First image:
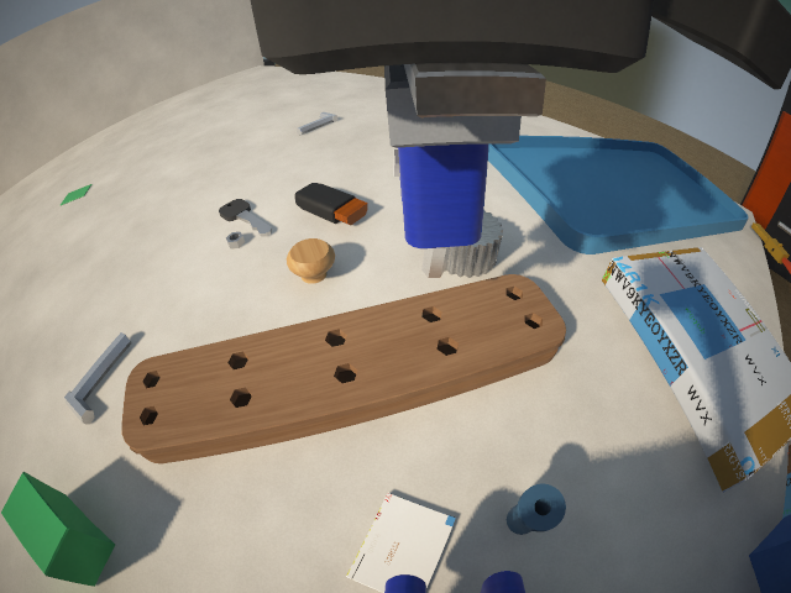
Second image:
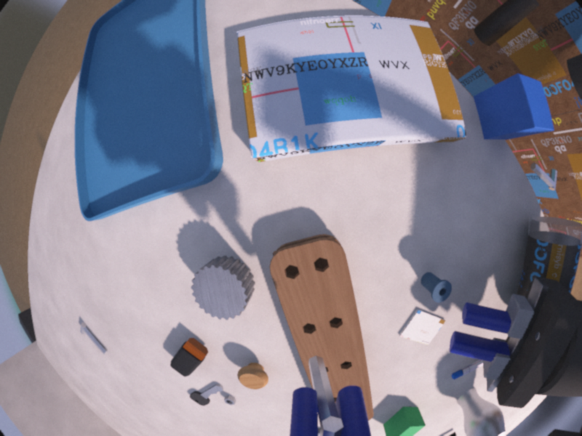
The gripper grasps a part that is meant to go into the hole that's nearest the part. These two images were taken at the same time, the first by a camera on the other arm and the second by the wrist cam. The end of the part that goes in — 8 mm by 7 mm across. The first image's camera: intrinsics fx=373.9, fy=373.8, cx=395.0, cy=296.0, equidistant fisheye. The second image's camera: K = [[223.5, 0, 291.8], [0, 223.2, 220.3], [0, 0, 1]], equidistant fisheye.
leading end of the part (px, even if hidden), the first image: [433, 271]
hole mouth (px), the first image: [431, 314]
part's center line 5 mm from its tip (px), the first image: [434, 261]
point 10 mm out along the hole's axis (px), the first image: [433, 297]
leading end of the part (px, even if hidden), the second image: [315, 360]
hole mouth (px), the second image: [309, 328]
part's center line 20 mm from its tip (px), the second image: [321, 387]
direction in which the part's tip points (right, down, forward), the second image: [-0.05, -0.10, 0.99]
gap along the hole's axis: 26.9 mm
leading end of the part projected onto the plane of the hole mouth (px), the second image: [314, 331]
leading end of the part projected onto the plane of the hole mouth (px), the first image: [428, 321]
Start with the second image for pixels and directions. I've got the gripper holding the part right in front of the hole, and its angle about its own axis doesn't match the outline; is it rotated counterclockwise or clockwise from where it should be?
It's rotated 16° clockwise from where it should be.
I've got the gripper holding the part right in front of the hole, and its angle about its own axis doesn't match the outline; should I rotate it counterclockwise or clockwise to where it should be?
Rotate it 16° counterclockwise.
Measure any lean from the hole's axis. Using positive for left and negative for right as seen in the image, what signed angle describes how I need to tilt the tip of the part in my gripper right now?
-7°
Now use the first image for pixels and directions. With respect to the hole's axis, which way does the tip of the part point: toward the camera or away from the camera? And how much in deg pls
7 degrees away
